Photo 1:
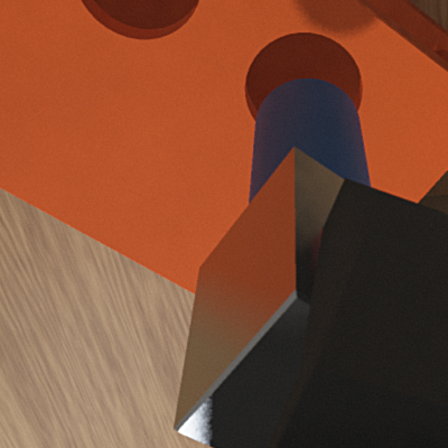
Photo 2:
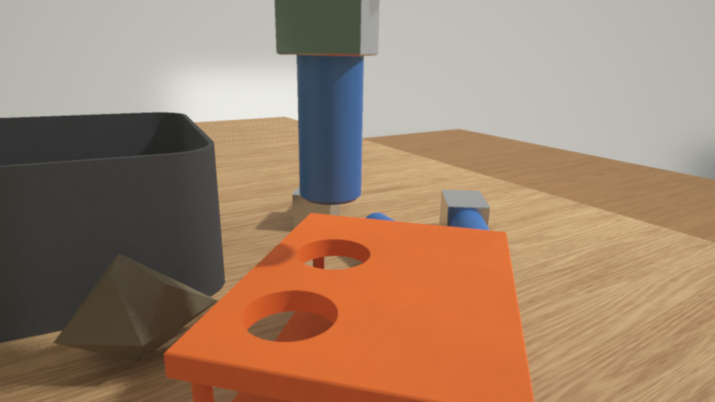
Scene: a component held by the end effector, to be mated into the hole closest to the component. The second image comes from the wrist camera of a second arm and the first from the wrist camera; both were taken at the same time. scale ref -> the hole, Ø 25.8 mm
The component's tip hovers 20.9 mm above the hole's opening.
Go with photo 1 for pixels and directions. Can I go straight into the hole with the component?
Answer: Yes. It's lined up and straight, so slide it straight in.
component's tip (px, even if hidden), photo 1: (307, 126)
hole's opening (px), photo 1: (303, 91)
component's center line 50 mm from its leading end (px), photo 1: (313, 266)
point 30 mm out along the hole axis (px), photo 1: (307, 151)
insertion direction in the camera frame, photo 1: [-0.04, -0.59, 0.81]
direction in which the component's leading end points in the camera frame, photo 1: [-0.03, -0.59, 0.81]
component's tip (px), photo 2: (330, 196)
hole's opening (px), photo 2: (333, 253)
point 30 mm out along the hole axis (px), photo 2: (333, 170)
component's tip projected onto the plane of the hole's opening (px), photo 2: (330, 253)
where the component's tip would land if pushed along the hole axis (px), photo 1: (305, 86)
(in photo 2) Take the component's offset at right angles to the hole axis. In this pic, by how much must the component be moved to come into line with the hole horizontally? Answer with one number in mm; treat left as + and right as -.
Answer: -1.1 mm
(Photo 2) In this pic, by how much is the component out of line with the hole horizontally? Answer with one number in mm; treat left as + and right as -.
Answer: +1.1 mm
